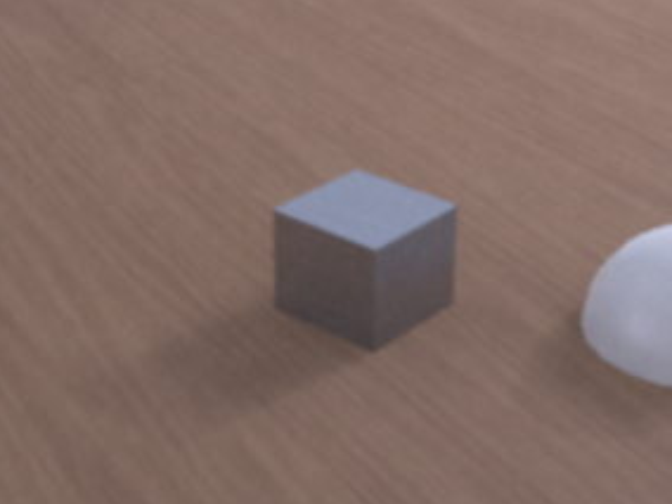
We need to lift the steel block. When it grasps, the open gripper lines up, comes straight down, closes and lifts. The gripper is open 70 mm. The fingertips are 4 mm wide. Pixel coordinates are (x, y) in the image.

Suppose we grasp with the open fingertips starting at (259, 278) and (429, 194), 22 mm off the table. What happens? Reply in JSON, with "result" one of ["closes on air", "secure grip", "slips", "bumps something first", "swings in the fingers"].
{"result": "secure grip"}
